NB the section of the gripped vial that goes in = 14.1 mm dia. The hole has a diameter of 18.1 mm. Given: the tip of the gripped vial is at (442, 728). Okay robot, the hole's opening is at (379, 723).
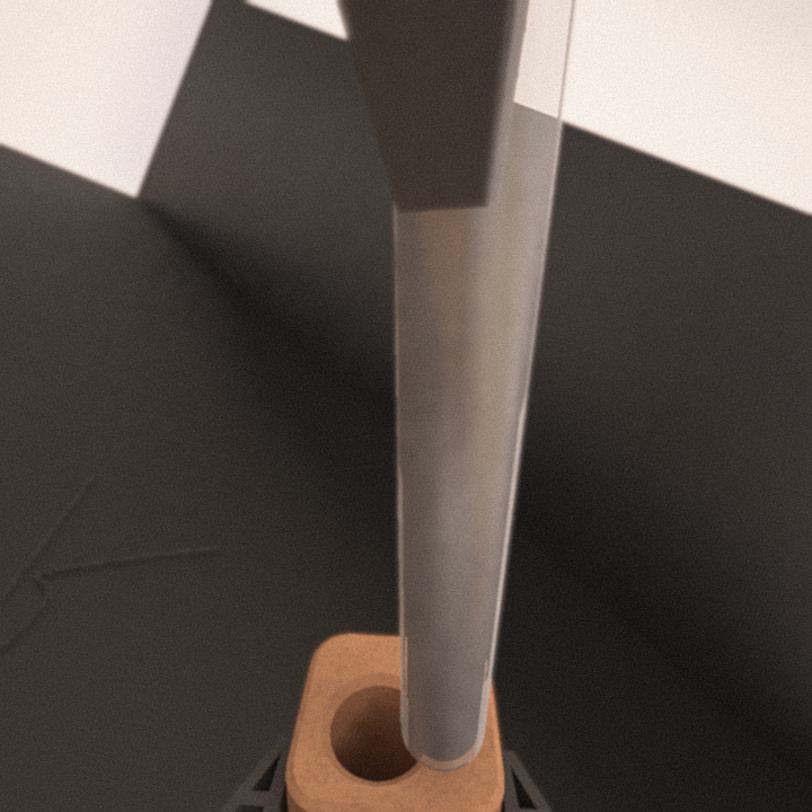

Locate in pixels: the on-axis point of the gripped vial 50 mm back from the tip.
(454, 501)
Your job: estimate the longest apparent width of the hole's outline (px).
99 px
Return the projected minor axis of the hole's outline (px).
95 px
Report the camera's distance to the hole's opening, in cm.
11.1 cm
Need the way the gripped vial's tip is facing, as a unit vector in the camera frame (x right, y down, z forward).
[0.00, 0.87, 0.49]
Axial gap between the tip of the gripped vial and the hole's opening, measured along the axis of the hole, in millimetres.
5.7 mm
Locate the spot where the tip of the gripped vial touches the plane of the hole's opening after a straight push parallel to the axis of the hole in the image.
(439, 750)
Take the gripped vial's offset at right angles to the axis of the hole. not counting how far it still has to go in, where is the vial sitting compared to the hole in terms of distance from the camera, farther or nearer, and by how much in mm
nearer, 3.7 mm
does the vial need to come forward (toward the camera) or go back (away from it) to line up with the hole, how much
back, 3.7 mm
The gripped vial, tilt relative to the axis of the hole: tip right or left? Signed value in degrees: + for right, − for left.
2
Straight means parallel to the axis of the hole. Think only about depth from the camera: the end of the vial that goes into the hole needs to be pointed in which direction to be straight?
Toward the camera
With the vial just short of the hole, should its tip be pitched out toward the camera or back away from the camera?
Out toward the camera
